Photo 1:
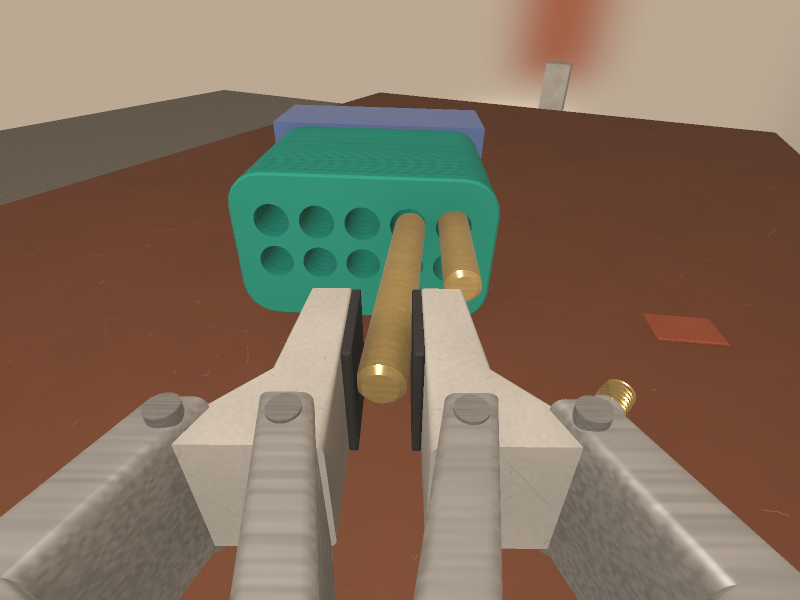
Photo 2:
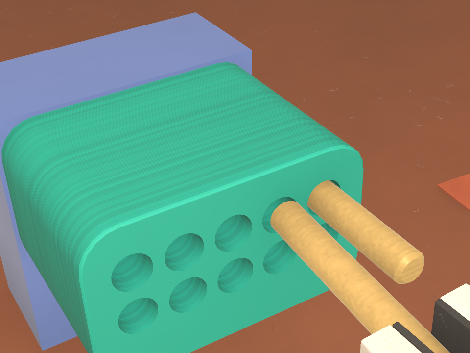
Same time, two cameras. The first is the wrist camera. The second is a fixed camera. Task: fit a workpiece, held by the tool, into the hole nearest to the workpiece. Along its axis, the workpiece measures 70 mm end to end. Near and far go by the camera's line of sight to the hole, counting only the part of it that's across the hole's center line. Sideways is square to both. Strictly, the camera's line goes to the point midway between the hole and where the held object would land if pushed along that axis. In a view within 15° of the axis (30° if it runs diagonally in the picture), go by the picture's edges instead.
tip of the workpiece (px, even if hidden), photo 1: (410, 225)
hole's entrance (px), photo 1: (407, 225)
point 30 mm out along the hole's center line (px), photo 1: (405, 275)
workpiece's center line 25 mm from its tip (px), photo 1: (403, 264)
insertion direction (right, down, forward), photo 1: [0.04, -0.55, 0.83]
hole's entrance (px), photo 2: (280, 215)
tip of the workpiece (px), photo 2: (283, 213)
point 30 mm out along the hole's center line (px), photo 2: (350, 279)
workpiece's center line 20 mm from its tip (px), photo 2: (325, 256)
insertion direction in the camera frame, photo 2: [-0.51, -0.47, 0.73]
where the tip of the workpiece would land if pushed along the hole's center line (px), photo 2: (282, 213)
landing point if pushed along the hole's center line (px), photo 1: (410, 225)

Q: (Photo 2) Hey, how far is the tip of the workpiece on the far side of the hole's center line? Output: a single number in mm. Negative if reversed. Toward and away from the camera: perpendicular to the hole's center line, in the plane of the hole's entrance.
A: 0.2

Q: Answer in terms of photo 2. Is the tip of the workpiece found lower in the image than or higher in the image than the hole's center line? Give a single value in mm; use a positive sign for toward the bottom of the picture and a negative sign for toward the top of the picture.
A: -0.9

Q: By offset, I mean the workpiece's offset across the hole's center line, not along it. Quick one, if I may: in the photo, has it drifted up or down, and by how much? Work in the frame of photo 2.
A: Up, 0.9 mm

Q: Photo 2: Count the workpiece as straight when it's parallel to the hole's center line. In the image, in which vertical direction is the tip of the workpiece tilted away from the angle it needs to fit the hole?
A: Up

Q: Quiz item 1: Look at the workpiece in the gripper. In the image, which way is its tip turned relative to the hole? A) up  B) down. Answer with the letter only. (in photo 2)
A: A

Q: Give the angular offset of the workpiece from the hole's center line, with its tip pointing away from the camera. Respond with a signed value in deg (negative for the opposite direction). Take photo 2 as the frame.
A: 2

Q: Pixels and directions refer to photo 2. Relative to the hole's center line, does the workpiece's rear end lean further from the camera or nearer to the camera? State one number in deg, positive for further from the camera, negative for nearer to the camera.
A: -2
